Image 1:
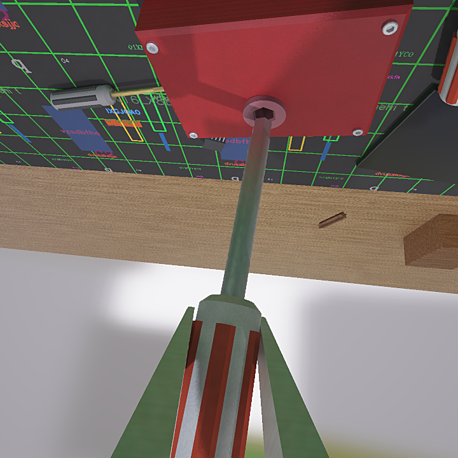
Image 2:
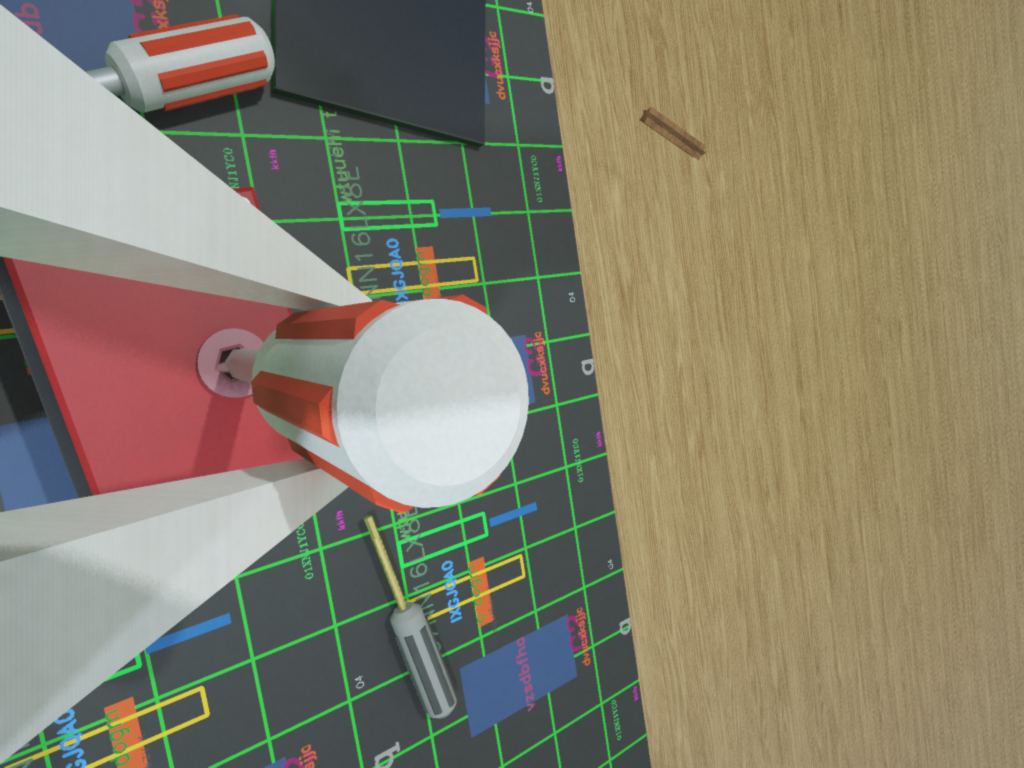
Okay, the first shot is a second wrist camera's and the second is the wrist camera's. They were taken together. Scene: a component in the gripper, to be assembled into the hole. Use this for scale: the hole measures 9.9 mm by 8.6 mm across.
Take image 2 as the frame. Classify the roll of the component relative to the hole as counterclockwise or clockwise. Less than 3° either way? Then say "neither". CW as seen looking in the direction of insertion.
Clockwise
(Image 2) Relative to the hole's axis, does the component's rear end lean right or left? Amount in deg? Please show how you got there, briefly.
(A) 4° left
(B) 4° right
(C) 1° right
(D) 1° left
Tip at (240, 363)
50 mm back along its center line: (276, 370)
If it were straight, that would be at (291, 355)
The difference has a component of 14.6 px left
At about 4.51 px/mm, that's 14.6 / 4.51 = 3.2 mm
Its rear end leans asin(3.2 / 50) = 4° that way, so its tip points right
Final answer: A
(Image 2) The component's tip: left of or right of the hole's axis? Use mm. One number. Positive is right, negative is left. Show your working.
Tip at (240, 363), hole at (235, 363)
Gap along the axis ≈ 3.7 mm
Pushed straight in, it lands at (238, 363)
Its miss has a component of 2.5 px right
Scale that way ≈ 3.6 px/mm
Offset = 2.5 / 3.6 = 0.7 mm
Final answer: +0.7
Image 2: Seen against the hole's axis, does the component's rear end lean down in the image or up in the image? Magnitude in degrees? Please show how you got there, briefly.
Tip at (240, 363)
50 mm back along its center line: (276, 370)
If it were straight, that would be at (291, 355)
The difference has a component of 15.6 px down in the image
At about 4.42 px/mm, that's 15.6 / 4.42 = 3.5 mm
Its rear end leans asin(3.5 / 50) = 4° that way, so its tip points up in the image
Final answer: Down, 4°
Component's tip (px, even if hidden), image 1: (262, 123)
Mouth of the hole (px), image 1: (264, 115)
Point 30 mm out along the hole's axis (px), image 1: (258, 171)
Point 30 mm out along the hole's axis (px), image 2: (261, 358)
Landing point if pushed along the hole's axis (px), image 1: (263, 116)
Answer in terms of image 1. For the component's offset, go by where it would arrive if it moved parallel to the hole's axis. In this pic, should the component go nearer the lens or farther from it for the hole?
Nearer
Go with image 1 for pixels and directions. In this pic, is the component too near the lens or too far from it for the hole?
Too far
